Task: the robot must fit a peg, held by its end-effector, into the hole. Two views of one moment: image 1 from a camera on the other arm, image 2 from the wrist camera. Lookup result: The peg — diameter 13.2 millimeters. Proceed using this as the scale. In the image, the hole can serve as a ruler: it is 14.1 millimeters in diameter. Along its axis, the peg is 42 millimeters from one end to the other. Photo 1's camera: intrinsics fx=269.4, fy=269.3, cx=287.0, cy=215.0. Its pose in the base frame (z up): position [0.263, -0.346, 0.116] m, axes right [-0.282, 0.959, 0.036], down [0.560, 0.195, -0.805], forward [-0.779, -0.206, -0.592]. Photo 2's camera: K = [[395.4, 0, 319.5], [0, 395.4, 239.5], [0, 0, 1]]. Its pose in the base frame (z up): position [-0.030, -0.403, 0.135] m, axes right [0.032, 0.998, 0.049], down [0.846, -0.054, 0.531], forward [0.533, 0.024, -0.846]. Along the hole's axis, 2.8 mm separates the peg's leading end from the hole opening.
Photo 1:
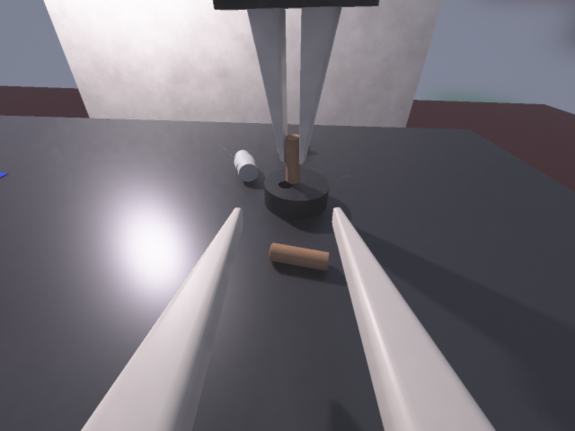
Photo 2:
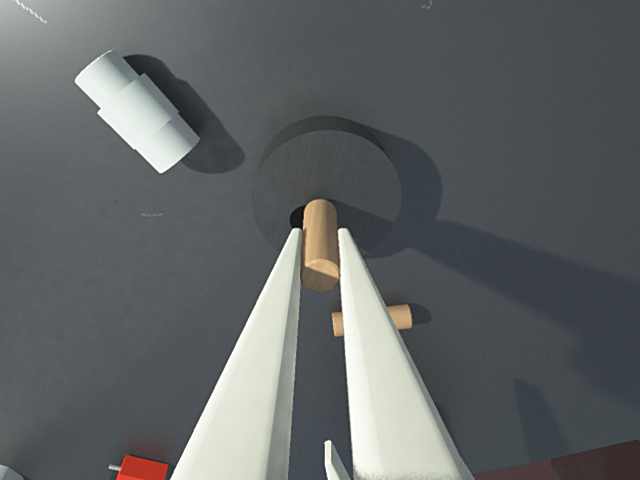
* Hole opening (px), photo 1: [285, 184]
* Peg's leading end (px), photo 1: [293, 180]
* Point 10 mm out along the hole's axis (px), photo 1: [286, 175]
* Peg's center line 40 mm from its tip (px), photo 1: [293, 139]
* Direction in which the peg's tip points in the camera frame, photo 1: [0.01, 0.81, 0.59]
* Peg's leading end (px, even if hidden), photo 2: [320, 212]
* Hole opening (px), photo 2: [306, 220]
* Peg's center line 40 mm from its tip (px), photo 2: [320, 272]
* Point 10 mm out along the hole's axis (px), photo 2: [306, 232]
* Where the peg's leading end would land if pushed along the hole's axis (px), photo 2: [319, 209]
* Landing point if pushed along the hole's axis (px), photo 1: [293, 183]
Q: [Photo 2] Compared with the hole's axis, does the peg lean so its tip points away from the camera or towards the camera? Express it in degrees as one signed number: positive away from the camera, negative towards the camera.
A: 0
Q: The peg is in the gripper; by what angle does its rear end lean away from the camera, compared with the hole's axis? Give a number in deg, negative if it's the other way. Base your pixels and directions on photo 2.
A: 0
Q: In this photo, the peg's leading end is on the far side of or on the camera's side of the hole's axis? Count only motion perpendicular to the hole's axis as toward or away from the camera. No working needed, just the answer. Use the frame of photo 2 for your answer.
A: Camera's side
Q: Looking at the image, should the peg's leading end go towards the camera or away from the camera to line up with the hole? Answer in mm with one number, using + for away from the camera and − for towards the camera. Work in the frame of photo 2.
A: 4.6
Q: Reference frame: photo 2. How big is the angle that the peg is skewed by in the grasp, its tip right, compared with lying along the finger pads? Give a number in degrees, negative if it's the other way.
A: 0
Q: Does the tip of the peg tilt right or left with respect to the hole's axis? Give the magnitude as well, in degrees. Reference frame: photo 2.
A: Right, 3°
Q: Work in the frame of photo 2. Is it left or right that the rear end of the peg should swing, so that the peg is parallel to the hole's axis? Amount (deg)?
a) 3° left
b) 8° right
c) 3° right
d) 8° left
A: c
